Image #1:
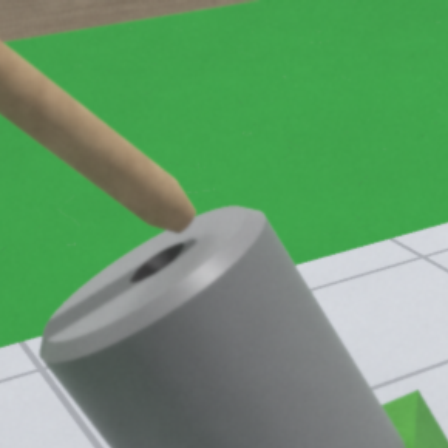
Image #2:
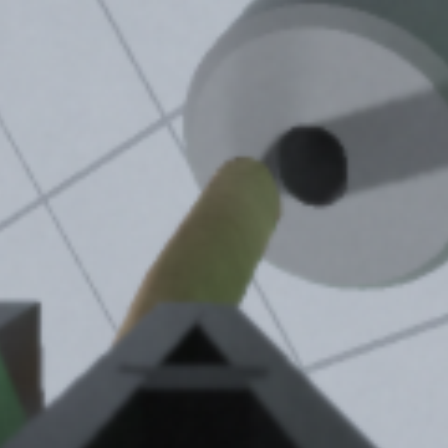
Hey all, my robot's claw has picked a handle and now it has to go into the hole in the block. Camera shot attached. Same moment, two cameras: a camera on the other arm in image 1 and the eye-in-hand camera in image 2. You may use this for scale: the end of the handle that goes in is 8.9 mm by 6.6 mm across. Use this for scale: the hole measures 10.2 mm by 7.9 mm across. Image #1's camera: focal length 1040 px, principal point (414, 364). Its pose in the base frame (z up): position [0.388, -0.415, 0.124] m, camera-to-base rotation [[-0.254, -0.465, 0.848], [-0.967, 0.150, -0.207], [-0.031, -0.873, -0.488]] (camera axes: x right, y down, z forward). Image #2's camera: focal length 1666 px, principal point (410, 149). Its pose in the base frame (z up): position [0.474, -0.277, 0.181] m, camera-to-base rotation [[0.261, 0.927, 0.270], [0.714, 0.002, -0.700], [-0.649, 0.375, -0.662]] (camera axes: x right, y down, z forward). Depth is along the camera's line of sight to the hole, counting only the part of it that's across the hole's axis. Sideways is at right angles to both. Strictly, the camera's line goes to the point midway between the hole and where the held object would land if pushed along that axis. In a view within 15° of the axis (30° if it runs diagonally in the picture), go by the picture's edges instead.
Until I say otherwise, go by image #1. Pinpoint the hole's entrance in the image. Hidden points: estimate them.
(157, 262)

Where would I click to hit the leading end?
(184, 219)

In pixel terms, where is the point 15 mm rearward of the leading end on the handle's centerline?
(93, 149)

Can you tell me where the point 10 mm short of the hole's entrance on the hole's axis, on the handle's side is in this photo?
(114, 199)

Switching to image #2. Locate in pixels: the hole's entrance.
(312, 166)

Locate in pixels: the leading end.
(252, 188)

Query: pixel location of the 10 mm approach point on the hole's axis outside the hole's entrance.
(283, 211)

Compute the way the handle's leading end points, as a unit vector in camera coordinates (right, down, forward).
[0.03, -0.20, 0.98]

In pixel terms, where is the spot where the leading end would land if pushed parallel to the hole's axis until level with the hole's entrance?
(261, 174)

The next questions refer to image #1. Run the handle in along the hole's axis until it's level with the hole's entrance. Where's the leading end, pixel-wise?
(197, 239)

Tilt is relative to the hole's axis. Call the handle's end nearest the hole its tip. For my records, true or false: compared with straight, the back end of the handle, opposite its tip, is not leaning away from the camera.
True

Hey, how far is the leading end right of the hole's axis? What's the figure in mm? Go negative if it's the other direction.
+6.2

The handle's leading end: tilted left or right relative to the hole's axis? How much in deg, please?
19° right

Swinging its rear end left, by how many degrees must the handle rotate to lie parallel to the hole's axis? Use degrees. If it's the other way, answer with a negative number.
-19

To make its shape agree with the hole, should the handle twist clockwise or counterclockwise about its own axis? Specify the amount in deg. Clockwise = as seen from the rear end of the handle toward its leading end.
20° clockwise
